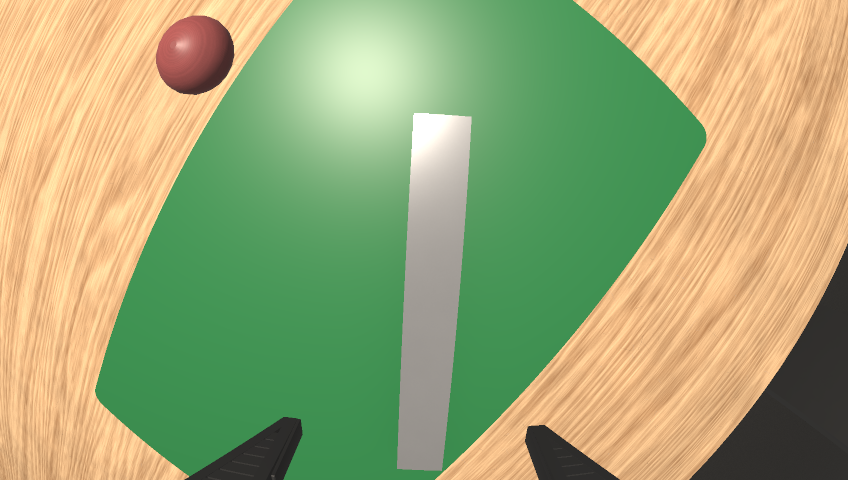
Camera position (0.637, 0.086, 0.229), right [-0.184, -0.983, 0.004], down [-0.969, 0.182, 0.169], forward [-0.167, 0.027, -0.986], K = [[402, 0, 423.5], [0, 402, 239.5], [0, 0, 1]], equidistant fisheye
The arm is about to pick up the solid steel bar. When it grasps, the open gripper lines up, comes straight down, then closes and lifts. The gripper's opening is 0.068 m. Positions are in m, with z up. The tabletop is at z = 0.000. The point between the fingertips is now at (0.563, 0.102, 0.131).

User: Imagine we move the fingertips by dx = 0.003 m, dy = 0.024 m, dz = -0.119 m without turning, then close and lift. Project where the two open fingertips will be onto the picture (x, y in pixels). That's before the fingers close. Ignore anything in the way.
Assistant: (318, 304) and (435, 310)

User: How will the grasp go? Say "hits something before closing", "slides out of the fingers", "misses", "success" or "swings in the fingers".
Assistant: hits something before closing

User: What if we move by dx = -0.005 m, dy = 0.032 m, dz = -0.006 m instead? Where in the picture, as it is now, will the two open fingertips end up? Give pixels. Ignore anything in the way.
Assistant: (228, 431) and (425, 452)

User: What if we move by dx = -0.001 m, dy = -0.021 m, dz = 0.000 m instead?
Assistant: (370, 422) and (591, 418)

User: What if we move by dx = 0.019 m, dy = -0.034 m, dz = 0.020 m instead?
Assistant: (393, 397) and (663, 385)

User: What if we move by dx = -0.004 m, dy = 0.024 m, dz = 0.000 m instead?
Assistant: (240, 439) and (450, 458)

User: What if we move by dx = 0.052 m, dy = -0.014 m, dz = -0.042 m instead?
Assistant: (333, 230) and (522, 236)

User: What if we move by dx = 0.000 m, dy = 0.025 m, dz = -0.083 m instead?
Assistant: (300, 334) and (435, 341)

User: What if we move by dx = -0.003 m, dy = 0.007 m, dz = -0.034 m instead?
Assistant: (309, 382) and (487, 390)

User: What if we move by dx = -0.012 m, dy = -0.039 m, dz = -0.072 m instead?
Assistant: (431, 346) and (570, 345)
